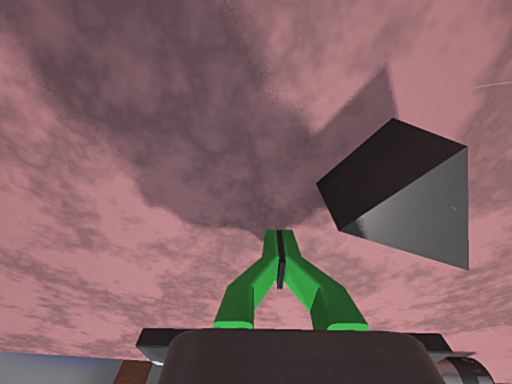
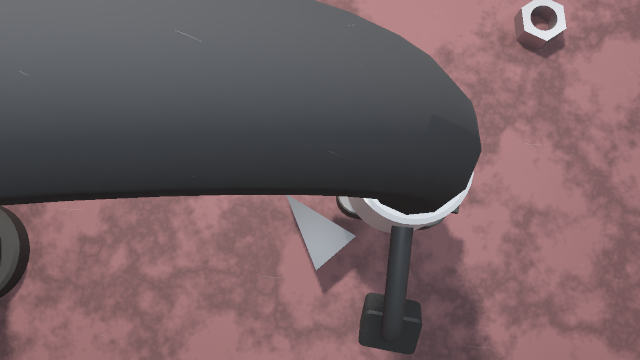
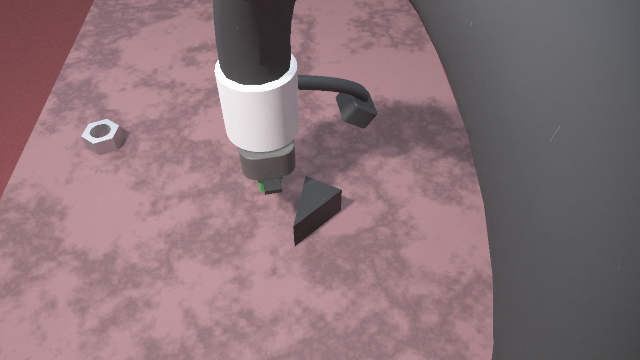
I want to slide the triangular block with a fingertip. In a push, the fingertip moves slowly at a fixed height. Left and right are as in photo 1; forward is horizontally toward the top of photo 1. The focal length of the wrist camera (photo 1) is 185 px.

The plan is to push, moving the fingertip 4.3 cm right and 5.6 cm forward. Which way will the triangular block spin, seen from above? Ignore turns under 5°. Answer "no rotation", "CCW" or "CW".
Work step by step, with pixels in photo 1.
The push goes from [277, 243] to [384, 159].
In photo 1, it goes mostly right.
The center of mass is at [395, 198]. Projected to the push's height, it's at [383, 187].
The push's line passes above the center of mass.
Pushing right, above the center of mass, turns it clockwise.
Answer: CW

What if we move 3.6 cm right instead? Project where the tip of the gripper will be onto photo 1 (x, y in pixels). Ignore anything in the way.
[336, 243]

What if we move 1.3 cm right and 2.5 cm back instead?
[294, 267]
